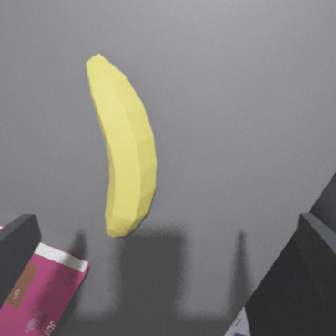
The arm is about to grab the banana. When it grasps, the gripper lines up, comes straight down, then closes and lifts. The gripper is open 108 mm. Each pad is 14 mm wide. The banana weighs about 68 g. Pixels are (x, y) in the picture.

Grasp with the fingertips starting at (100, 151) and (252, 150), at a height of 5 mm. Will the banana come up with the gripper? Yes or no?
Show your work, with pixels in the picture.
Way in: clear.
The fingers overlap it by 23 mm from their tips.
Width at the pads: 32 mm
Once gripped, the pads press on it head-on.
Weight: about 68 g
Center of mass: (125, 161), 5 mm horizontally from the middle of where it's gripped
The pads can hold that.
Answer: Yes
